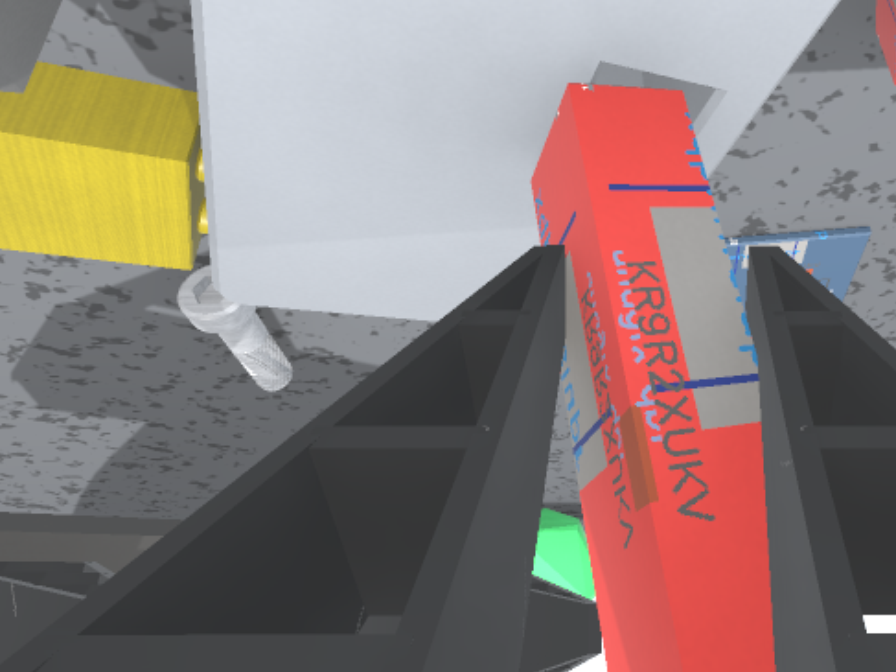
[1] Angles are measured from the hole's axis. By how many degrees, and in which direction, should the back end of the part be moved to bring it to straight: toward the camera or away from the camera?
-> 5°, toward the camera
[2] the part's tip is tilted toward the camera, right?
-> yes
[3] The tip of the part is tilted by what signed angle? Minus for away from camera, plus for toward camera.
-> +5°
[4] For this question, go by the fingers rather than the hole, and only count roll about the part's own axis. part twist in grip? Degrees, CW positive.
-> +21°
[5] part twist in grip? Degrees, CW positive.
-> +21°
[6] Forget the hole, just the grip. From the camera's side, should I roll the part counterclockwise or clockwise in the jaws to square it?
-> counterclockwise
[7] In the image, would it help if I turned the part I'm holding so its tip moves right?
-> Yes
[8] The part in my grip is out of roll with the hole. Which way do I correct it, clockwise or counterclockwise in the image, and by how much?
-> Clockwise, by 3°.
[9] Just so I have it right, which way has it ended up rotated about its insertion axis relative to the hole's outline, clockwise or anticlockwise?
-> Anticlockwise
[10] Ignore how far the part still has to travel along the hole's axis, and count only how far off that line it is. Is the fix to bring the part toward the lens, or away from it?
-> Away from the lens, 3 mm.
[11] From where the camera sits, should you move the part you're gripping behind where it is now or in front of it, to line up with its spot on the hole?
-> Behind
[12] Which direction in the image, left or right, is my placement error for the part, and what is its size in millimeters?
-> Left, 4 mm
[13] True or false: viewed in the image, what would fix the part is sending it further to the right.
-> True
